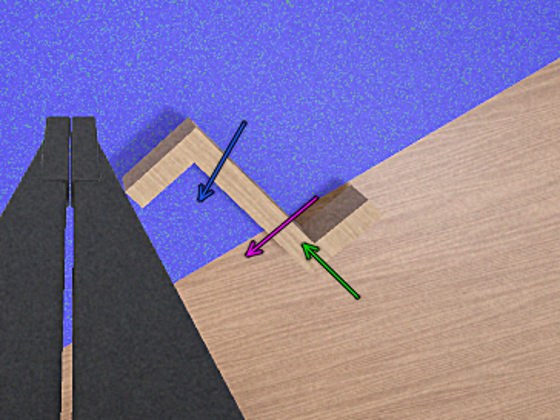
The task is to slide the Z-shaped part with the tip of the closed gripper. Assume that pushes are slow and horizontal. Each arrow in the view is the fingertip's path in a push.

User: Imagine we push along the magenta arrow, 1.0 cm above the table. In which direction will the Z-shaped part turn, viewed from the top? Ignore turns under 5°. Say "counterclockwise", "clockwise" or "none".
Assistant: clockwise
